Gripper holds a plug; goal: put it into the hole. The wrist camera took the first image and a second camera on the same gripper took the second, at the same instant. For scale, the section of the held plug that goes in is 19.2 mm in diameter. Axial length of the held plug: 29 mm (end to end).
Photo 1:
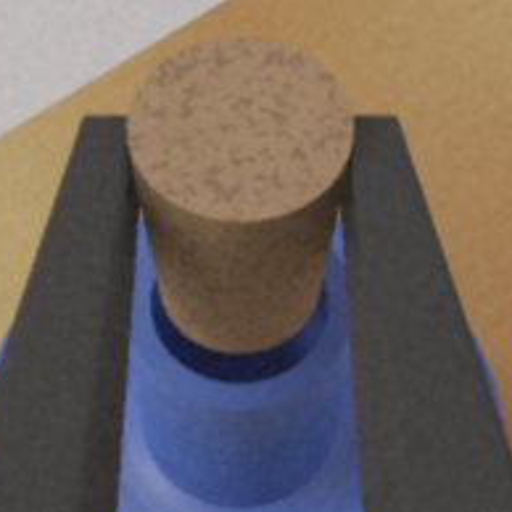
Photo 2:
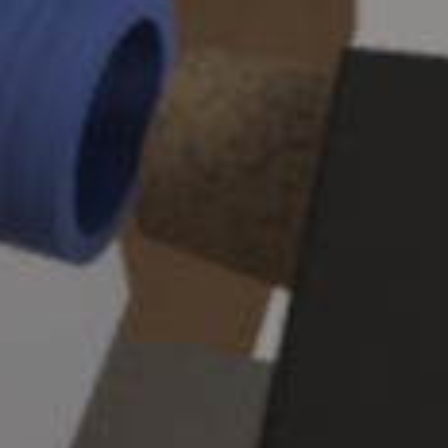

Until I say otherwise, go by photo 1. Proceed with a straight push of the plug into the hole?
Yes. It's lined up and straight, so slide it straight in.
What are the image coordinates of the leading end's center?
(239, 279)
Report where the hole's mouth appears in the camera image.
(239, 300)
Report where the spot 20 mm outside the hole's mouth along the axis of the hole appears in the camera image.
(239, 205)
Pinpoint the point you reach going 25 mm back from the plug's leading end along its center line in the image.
(240, 147)
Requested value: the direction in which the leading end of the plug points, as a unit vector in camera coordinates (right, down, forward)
[0.00, 0.60, 0.80]
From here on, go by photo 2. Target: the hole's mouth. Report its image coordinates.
(120, 126)
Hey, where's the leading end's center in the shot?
(174, 142)
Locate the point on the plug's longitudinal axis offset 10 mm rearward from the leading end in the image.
(282, 173)
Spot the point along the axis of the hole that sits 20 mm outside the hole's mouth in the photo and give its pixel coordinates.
(337, 188)
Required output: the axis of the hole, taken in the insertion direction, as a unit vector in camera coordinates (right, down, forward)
[-0.96, -0.26, 0.14]
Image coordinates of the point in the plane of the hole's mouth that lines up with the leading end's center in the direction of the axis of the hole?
(120, 127)
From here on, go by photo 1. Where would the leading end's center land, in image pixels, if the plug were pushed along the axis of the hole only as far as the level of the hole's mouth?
(239, 301)
